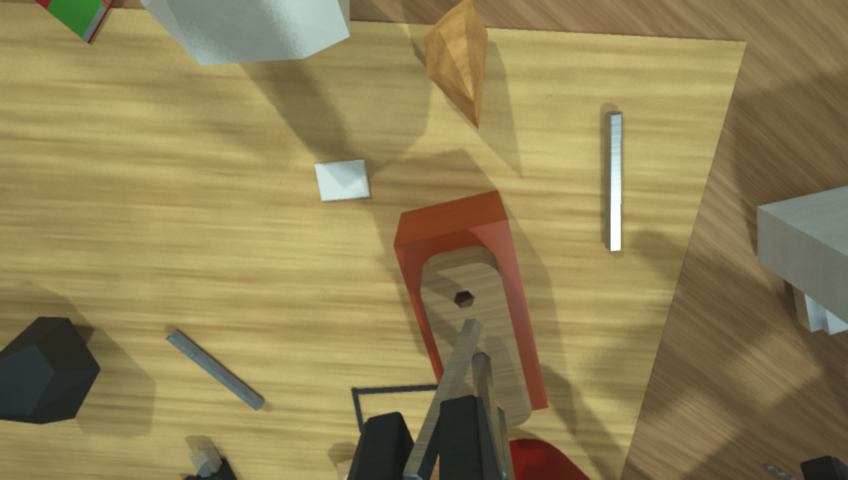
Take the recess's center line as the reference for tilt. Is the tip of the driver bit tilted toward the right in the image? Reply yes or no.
yes
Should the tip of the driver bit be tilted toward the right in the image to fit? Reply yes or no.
no
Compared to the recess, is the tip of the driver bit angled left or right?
Right.
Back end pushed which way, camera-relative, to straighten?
Toward the camera.
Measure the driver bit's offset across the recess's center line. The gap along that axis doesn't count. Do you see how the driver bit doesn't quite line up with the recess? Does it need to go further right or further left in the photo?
It needs to go further left.
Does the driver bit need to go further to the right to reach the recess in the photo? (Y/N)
N
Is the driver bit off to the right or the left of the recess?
It's off to the right.
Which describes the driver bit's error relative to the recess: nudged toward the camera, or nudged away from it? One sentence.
It's nudged away from the camera.
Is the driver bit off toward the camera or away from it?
away
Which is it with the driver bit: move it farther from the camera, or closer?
Move it closer to the camera, 3.3 mm.
